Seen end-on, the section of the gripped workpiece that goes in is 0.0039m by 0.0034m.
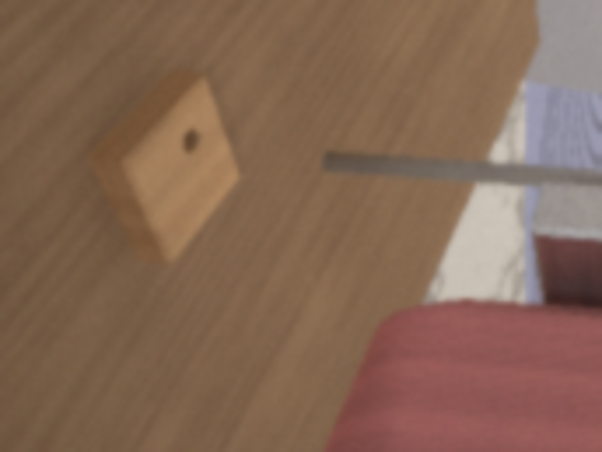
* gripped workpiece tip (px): [324, 161]
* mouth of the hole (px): [192, 140]
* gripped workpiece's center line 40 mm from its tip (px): [544, 176]
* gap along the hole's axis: 25.7 mm
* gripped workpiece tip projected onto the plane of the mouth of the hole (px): [193, 136]
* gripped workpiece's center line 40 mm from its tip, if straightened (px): [539, 202]

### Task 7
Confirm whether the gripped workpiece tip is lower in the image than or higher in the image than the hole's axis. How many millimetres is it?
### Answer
higher, 0.8 mm

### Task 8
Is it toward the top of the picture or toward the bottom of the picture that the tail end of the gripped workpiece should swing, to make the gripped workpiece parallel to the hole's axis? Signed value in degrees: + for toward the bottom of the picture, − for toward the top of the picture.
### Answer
7

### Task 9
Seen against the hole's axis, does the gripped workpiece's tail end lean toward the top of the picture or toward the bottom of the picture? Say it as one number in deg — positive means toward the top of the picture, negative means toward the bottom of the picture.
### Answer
7

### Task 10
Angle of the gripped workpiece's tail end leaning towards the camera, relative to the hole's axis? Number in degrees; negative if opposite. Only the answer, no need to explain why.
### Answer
-1

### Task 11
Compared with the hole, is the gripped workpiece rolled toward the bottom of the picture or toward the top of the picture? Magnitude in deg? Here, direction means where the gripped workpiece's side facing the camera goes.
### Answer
Can't tell exactly from this view: somewhere between 52° up and 10° down. I'd look again from closer, or from another side.
